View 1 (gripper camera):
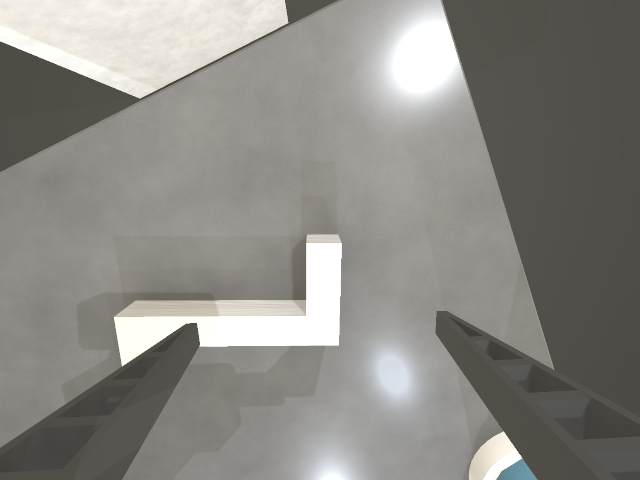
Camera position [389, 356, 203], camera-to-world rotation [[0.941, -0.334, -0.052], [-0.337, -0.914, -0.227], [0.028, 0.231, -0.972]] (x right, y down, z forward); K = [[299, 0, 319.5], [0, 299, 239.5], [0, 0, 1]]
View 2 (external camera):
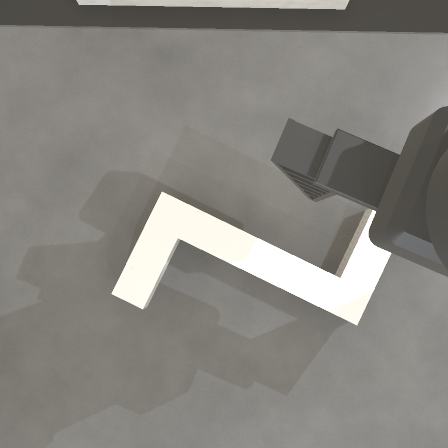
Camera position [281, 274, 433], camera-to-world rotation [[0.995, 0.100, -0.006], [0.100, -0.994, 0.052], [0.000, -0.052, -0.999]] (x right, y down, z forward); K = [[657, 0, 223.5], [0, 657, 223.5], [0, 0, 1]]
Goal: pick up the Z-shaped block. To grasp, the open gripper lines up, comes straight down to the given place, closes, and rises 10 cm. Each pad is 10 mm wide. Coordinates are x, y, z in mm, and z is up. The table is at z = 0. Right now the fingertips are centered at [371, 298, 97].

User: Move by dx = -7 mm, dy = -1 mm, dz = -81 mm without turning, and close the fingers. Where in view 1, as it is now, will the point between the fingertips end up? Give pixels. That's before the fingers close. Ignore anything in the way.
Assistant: [305, 268]

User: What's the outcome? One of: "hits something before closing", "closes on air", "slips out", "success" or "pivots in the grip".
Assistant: success
